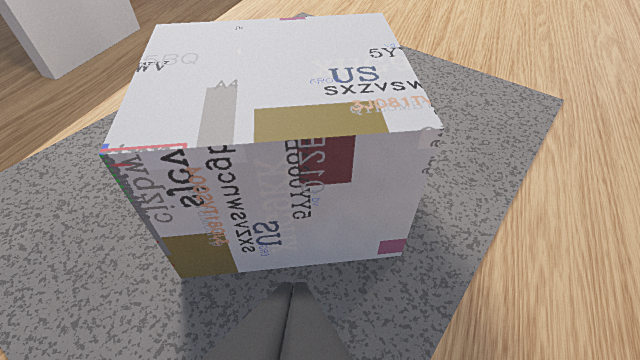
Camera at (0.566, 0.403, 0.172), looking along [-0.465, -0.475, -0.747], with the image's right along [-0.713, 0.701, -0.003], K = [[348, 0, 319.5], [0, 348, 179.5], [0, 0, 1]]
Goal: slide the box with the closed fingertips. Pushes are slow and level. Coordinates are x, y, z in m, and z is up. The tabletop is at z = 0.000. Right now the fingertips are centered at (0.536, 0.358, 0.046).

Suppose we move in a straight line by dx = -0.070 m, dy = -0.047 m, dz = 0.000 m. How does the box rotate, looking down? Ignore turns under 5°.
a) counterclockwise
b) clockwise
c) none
a

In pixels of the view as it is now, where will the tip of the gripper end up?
(333, 146)

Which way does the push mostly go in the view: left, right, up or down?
up
